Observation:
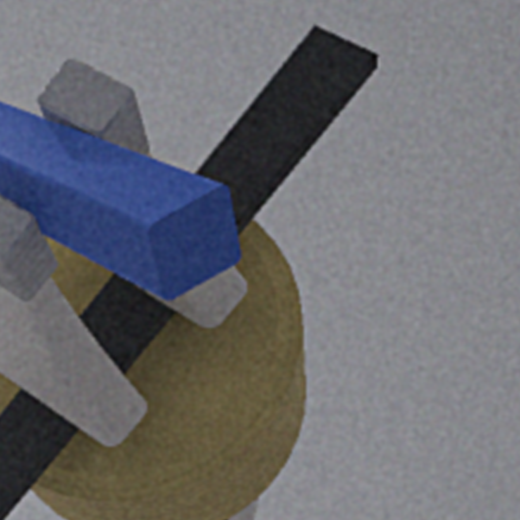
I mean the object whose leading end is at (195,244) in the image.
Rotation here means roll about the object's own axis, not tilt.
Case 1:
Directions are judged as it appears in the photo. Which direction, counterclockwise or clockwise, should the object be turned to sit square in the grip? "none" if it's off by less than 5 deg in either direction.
Counterclockwise
